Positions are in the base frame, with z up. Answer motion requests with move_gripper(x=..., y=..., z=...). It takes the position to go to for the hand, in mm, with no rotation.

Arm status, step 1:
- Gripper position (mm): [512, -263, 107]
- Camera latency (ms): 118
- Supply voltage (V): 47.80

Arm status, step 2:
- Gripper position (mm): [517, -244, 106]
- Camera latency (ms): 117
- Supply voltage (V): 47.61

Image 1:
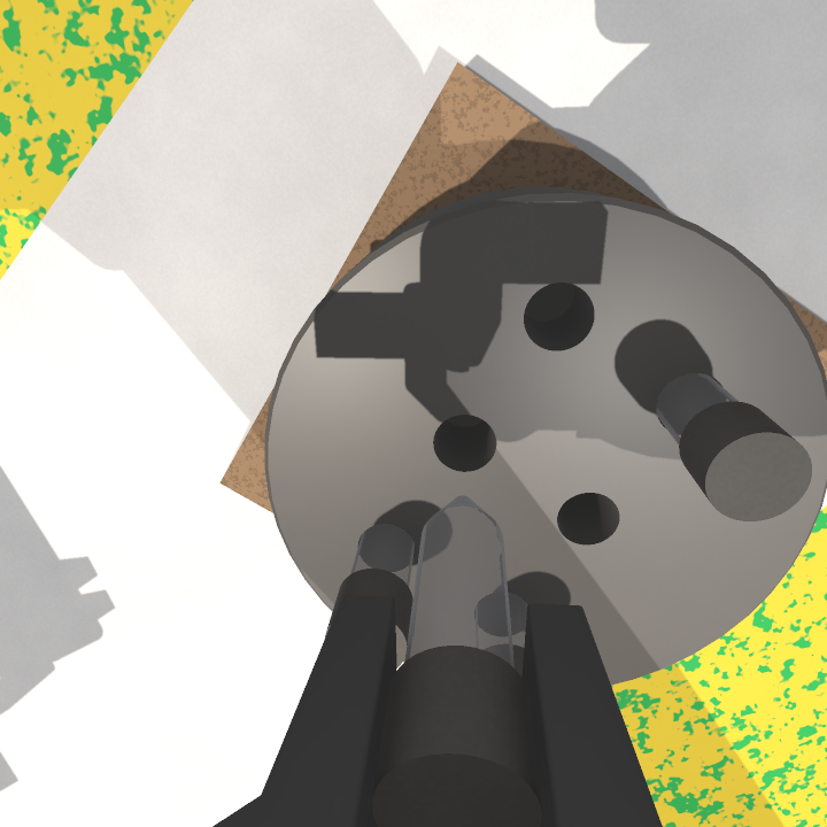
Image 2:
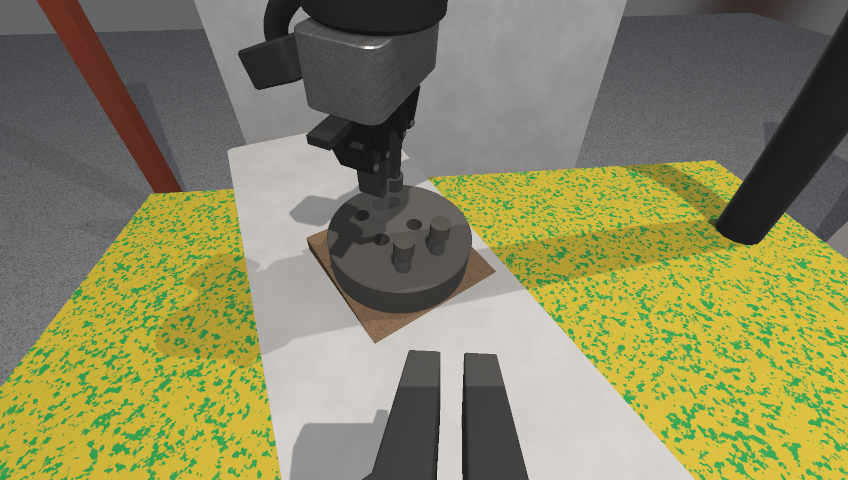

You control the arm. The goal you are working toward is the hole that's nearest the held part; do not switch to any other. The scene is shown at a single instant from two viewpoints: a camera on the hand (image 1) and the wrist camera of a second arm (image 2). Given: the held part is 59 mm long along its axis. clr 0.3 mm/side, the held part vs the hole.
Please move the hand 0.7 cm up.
move_gripper(x=517, y=-244, z=113)
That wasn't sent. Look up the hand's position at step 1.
[512, -263, 107]
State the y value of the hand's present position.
-244 mm
